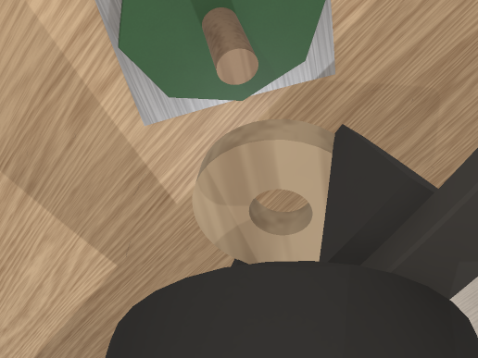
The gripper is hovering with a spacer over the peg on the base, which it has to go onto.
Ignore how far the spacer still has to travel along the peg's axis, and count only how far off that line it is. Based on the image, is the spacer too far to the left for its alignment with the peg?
Yes
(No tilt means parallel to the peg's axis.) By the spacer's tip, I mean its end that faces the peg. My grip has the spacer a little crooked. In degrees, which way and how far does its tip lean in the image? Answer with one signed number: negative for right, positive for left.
-17°
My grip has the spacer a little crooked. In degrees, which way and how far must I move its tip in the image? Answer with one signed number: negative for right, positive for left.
17°
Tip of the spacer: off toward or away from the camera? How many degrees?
Away, 11°
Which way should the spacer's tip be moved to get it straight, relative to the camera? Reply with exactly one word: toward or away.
toward
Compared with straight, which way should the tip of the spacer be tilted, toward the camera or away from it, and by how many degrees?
Toward the camera, 11°
